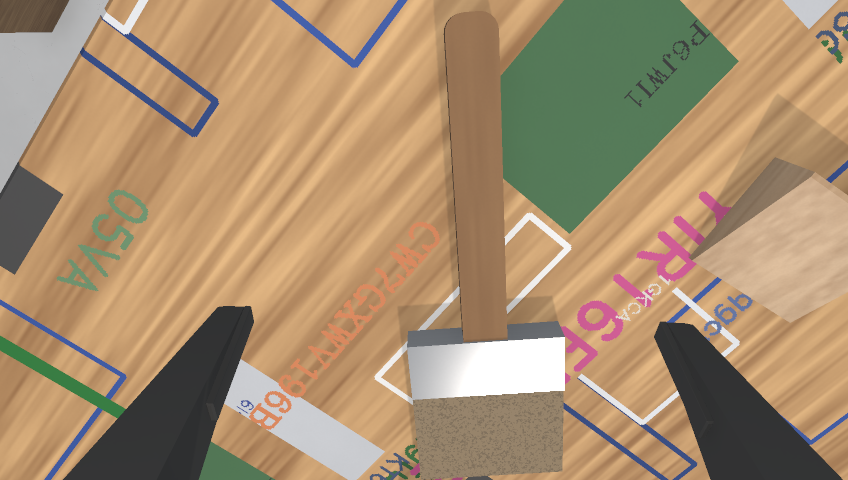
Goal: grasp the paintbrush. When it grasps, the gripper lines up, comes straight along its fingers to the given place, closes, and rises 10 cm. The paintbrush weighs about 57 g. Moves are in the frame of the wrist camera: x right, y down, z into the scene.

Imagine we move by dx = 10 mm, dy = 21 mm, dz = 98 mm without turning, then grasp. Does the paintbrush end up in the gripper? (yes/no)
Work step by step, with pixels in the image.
Open fingertips: (349, 332) and (581, 341)
Their height above the table: 6 mm
Way in: clear.
The fingers overlap it by 8 mm from their tips.
Width at the pads: 64 mm
Once gripped, the pads press on it head-on.
Weight: about 57 g
Center of mass: (484, 334)
The pads can hold that.
Answer: yes

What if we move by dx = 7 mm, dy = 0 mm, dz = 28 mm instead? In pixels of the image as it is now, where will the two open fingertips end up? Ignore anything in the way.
(308, 300) and (641, 313)

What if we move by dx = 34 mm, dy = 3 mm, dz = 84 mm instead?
(406, 293) and (653, 302)

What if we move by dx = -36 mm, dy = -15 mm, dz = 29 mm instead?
(163, 249) and (494, 262)

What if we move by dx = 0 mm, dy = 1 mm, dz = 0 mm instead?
(252, 317) and (656, 332)

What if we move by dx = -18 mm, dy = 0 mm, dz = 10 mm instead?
(194, 308) and (570, 322)

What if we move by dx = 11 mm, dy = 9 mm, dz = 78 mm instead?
(343, 309) and (597, 318)

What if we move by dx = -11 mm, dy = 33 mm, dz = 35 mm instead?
(254, 406) and (573, 417)

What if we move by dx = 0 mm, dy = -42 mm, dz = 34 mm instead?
(287, 161) and (609, 174)
